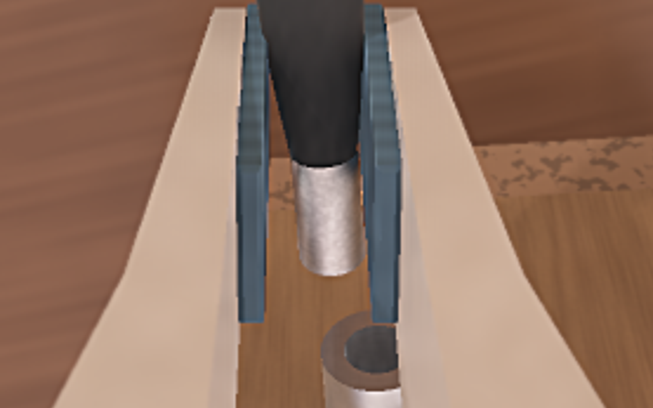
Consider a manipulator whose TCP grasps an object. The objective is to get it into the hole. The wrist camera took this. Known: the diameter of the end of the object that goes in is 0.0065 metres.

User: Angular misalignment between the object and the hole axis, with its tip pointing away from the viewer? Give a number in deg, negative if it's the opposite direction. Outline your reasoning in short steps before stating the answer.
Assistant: Tip at (332, 256)
20 mm back along its center line: (317, 75)
If it were straight, that would be at (317, 85)
The difference has a component of 11.1 px away from the viewer
At about 6.0 px/mm, that's 11.1 / 6.0 = 1.8 mm
Its tail end leans asin(1.8 / 20) = 5° that way, so its tip points toward the viewer
Answer: -5
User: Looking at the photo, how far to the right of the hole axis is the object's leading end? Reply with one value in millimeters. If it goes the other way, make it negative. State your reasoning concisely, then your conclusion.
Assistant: Tip at (332, 256), hole at (377, 349)
Gap along the axis ≈ 11.7 mm
Pushed straight in, it lands at (340, 348)
Its miss has a component of 36.3 px to the left
Scale that way ≈ 9.88 px/mm
Offset = 36.3 / 9.88 = 3.7 mm
Answer: -3.7
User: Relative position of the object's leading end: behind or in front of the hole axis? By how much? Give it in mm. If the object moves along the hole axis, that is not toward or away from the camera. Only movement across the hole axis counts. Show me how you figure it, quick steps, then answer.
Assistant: Tip at (332, 256), hole at (377, 349)
Gap along the axis ≈ 11.7 mm
Pushed straight in, it lands at (340, 348)
Its miss has a component of 3.9 px away from the viewer
Scale that way ≈ 7.12 px/mm
Offset = 3.9 / 7.12 = 0.5 mm
Answer: behind, 0.5 mm
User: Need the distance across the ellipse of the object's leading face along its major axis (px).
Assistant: 66 px
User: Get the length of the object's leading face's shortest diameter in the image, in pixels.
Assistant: 39 px
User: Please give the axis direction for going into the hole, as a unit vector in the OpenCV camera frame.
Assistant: [0.08, 0.91, 0.42]
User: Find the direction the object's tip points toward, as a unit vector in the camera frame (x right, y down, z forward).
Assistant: [0.08, 0.94, 0.33]
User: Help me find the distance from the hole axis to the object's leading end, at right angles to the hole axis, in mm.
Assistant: 3.7 mm
